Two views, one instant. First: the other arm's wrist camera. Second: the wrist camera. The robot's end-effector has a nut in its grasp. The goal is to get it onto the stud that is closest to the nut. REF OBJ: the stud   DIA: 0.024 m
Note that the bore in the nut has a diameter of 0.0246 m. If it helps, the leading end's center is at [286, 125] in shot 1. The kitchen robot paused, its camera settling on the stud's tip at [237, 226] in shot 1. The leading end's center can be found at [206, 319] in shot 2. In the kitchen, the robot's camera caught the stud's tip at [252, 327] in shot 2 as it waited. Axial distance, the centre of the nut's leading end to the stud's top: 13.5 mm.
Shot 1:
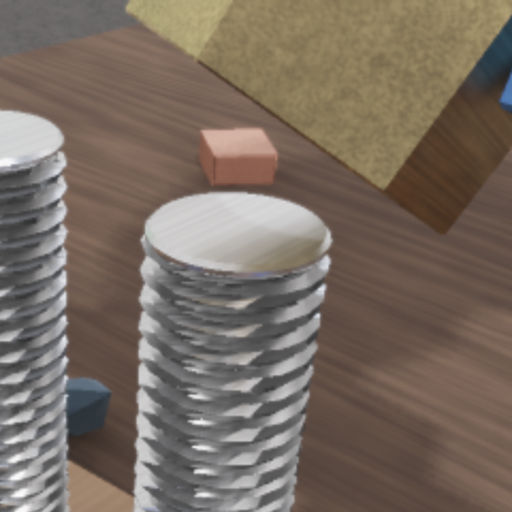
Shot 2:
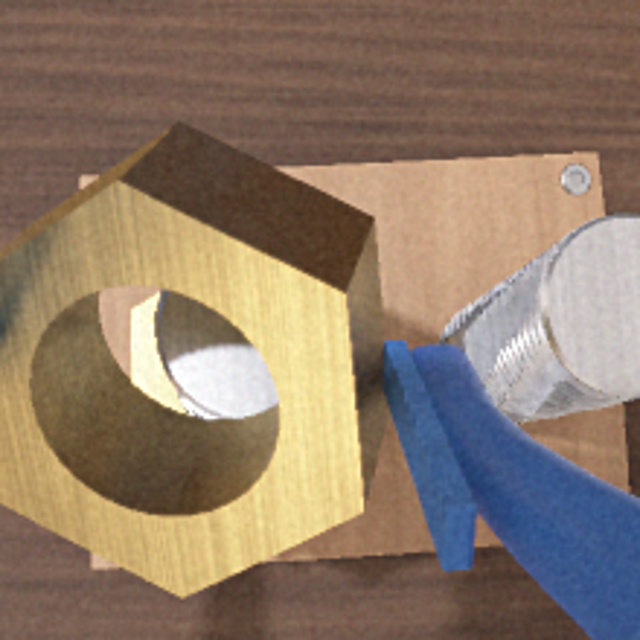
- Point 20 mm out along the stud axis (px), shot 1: [253, 57]
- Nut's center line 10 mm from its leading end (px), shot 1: [340, 44]
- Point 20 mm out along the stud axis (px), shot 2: [255, 305]
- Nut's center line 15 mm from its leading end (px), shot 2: [167, 380]
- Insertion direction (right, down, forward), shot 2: [0.00, 0.26, 0.97]
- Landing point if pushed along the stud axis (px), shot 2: [208, 332]
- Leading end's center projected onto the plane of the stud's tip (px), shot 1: [273, 237]
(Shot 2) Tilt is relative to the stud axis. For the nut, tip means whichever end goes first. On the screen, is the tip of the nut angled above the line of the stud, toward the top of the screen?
Yes
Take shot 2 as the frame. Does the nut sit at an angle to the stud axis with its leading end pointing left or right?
Right
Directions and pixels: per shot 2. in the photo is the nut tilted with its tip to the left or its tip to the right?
right
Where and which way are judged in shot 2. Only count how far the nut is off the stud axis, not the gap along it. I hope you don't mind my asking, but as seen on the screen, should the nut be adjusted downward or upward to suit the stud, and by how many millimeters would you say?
Upward, 0.6 mm
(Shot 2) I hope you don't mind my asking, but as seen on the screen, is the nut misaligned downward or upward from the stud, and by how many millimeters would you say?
Downward, 0.6 mm
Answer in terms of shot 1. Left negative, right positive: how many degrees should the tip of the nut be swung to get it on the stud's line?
30°
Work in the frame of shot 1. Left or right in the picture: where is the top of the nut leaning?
Right
